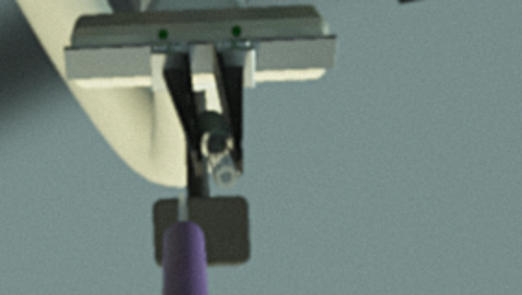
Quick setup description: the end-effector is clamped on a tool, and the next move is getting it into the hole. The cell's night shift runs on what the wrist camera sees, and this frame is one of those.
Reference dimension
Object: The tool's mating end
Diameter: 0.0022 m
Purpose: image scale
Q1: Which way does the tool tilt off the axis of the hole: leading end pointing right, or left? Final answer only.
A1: right

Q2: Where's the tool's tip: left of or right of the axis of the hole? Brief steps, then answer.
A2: Leading end at [182, 193], hole at [226, 177]
Gap along the axis ≈ 7.3 mm
Pushed straight in, it lands at [180, 183]
Its miss has a component of 46.0 px left
Scale that way ≈ 3.03 px/mm
Offset = 46.0 / 3.03 = 15.2 mm
So: left

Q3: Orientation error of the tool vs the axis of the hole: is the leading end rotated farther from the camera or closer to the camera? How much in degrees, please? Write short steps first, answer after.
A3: If it were straight, the tool would be seen about 27° from end-on
It's seen about 18° from end-on
Its tail end leans 27 - 18 = 9° closer to the camera, so its leading end points farther from the camera
So: 9 degrees farther
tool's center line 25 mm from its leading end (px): [183, 220]
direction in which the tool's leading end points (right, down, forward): [0.01, -0.42, 0.91]
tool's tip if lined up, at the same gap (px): [229, 186]
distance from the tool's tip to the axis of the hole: 15.3 mm
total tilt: 9 degrees
